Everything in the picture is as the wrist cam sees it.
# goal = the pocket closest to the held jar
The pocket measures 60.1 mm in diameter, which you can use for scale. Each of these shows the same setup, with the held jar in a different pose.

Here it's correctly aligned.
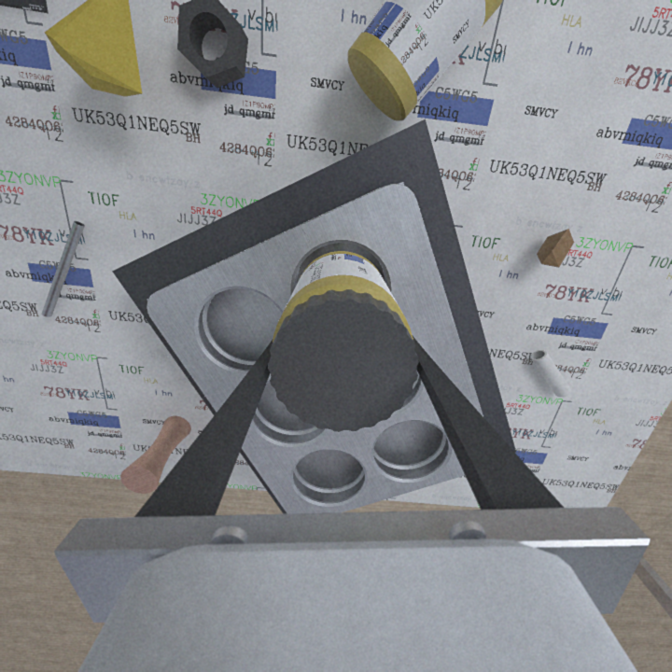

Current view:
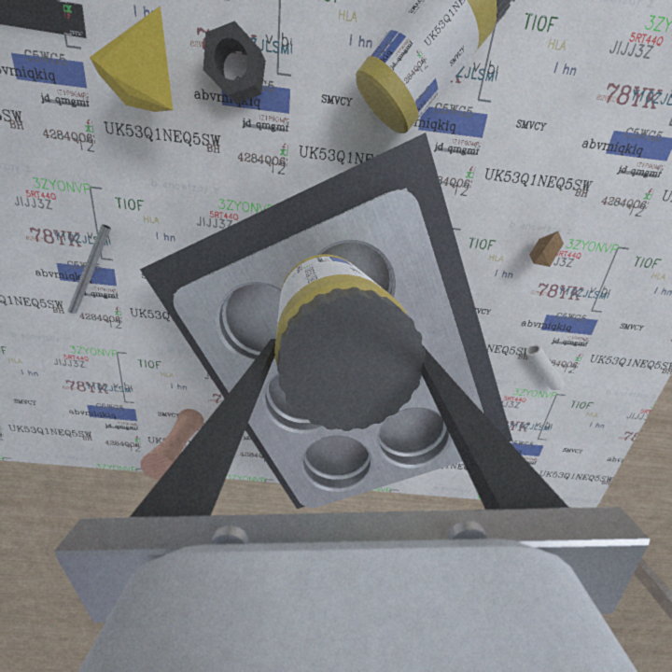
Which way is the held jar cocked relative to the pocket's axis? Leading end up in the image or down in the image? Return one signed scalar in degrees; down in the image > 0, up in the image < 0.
1
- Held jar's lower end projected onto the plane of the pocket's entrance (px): (326, 287)
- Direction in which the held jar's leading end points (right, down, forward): [-0.14, -0.35, 0.93]

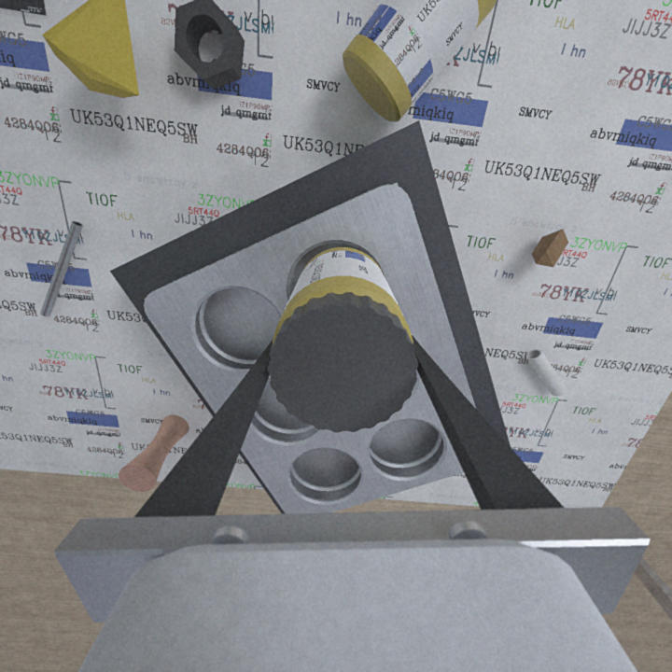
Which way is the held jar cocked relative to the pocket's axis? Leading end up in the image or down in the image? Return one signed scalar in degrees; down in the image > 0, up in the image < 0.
-2
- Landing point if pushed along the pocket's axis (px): (341, 287)
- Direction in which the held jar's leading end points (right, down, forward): [0.01, -0.41, 0.91]

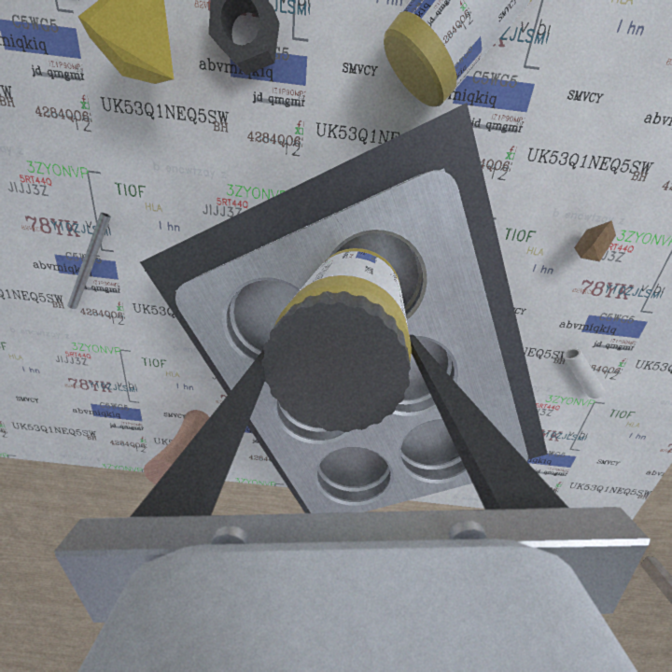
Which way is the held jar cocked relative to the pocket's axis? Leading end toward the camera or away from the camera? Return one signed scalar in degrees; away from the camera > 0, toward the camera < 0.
0
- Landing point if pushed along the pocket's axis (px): (355, 291)
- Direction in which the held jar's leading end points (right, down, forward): [0.13, -0.40, 0.91]

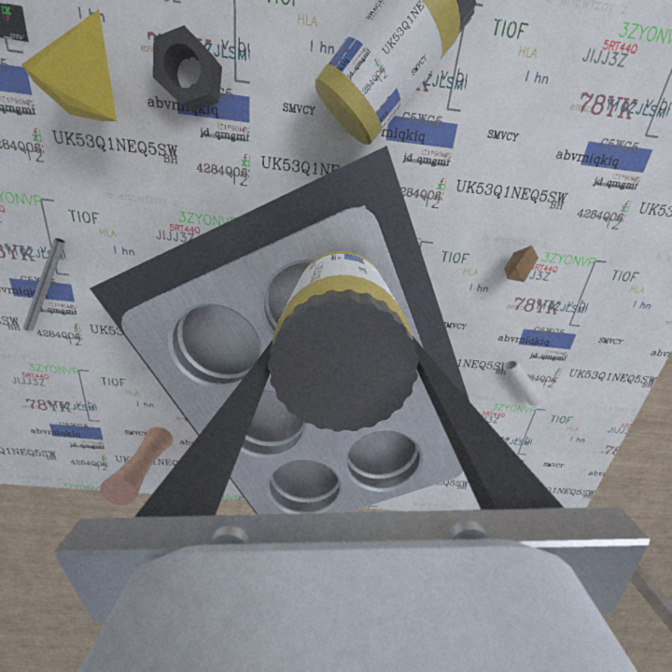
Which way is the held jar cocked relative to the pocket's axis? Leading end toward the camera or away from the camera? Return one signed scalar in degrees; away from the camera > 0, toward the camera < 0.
-1
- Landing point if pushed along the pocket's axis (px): (340, 290)
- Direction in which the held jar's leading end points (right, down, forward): [0.00, -0.38, 0.92]

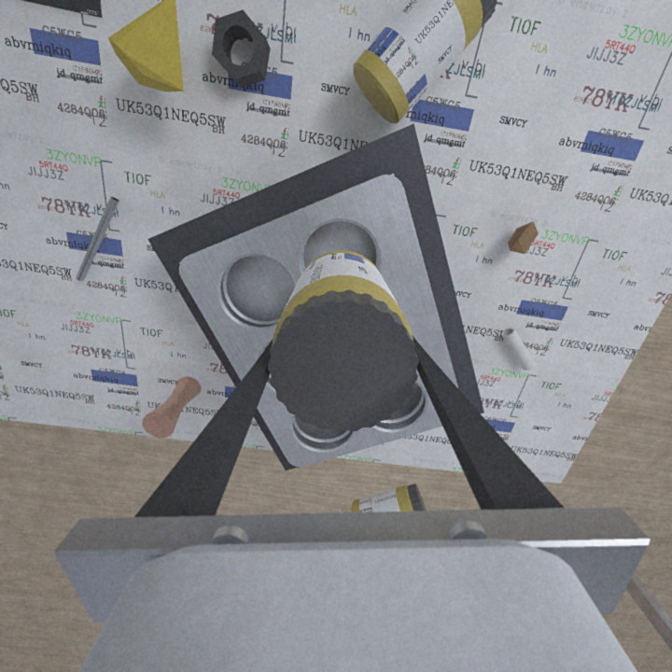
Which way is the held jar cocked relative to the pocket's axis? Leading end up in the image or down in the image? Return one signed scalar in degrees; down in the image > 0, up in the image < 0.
0
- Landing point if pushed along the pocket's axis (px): (340, 273)
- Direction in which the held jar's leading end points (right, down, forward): [0.00, -0.39, 0.92]

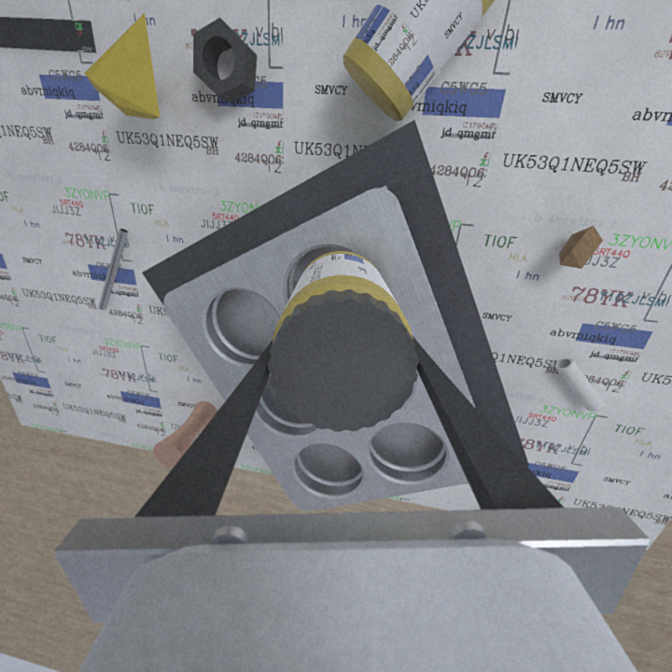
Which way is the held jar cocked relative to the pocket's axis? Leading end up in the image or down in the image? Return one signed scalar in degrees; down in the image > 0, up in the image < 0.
1
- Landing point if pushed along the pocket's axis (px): (344, 289)
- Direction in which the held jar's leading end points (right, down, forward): [0.00, -0.38, 0.92]

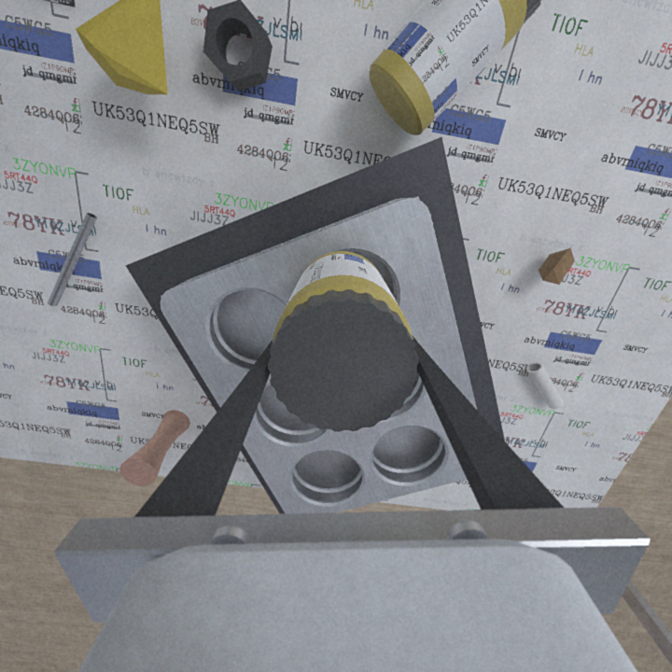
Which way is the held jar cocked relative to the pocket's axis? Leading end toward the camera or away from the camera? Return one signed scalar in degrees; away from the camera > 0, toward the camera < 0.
0
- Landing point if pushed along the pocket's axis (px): (340, 290)
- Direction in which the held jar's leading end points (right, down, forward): [0.00, -0.38, 0.92]
